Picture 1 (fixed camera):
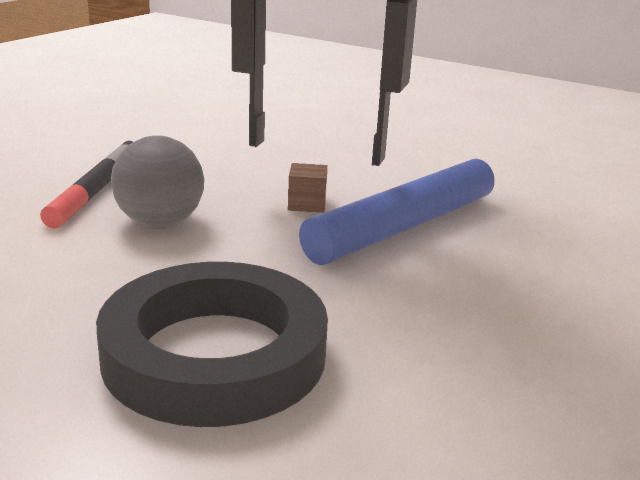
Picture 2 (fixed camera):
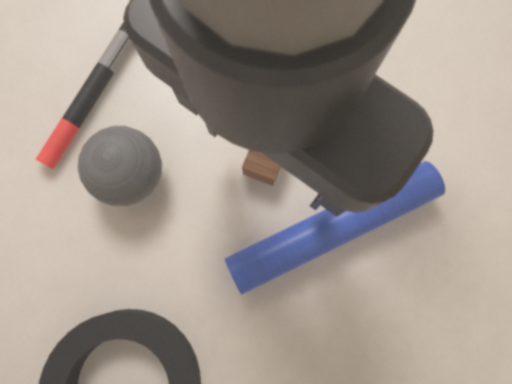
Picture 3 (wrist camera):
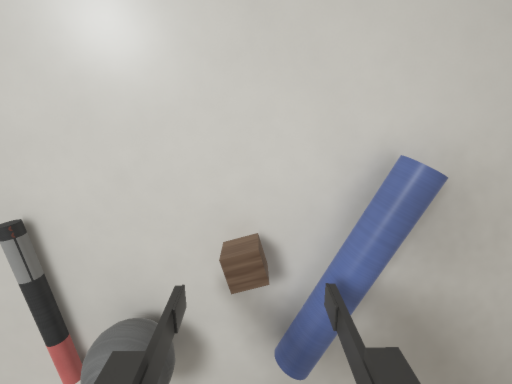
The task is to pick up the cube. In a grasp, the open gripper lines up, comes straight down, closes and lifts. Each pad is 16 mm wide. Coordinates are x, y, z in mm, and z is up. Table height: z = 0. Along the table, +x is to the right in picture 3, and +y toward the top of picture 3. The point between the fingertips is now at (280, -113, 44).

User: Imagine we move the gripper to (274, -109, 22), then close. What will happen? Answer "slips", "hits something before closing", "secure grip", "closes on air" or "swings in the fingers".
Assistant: secure grip

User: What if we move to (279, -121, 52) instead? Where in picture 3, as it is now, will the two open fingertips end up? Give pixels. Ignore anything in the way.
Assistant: (180, 315) and (324, 313)

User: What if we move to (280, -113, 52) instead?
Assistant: (182, 304) and (328, 302)

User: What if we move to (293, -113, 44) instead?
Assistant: (206, 295) and (345, 293)

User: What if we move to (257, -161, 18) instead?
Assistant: (166, 330) and (281, 328)
